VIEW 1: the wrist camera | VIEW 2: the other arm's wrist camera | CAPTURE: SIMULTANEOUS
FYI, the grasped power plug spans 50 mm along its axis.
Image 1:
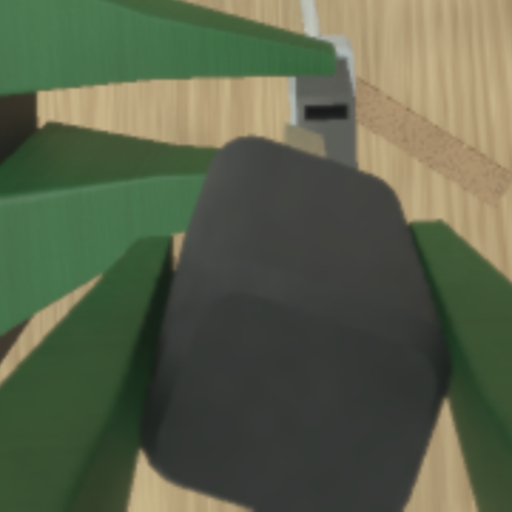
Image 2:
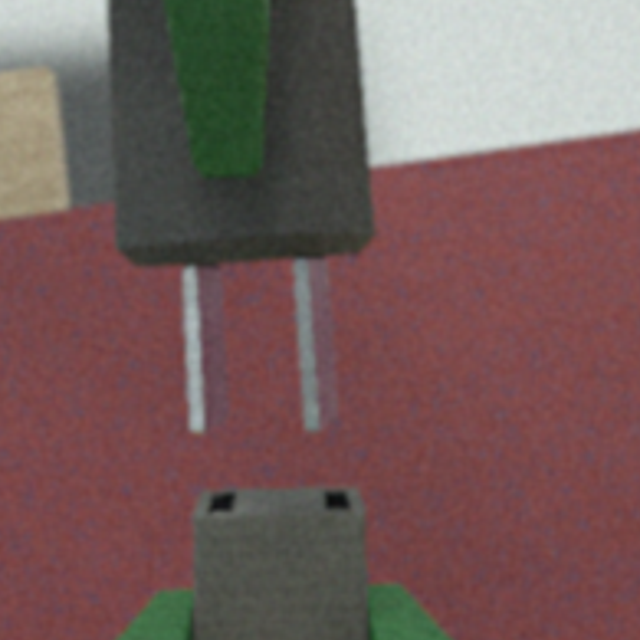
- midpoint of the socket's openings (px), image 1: (327, 148)
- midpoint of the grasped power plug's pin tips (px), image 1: (289, 169)
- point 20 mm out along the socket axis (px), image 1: (334, 213)
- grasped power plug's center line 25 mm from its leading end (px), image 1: (292, 259)
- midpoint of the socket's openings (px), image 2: (279, 501)
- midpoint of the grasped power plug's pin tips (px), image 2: (265, 426)
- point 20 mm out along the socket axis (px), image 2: (277, 318)
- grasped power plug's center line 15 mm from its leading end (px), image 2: (256, 282)
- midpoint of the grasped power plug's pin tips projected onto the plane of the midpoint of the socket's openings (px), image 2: (266, 519)
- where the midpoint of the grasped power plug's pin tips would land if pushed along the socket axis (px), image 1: (289, 142)
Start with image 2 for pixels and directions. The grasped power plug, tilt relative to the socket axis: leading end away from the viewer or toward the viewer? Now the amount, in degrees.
1° toward
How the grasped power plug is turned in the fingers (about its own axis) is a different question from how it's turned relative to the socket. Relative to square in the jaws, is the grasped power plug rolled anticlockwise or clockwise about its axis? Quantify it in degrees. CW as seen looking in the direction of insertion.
22° clockwise
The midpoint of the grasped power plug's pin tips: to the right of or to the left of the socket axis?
left
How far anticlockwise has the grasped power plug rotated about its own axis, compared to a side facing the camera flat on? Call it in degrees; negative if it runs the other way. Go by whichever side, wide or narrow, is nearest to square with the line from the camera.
-23
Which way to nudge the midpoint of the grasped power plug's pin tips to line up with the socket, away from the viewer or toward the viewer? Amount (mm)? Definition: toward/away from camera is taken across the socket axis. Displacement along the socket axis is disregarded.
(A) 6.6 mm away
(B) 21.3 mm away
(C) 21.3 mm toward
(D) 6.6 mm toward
A
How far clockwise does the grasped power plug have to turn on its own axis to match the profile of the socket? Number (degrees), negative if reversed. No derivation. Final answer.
-22
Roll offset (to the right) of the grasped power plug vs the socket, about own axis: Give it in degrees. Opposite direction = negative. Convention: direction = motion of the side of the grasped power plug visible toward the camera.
-22
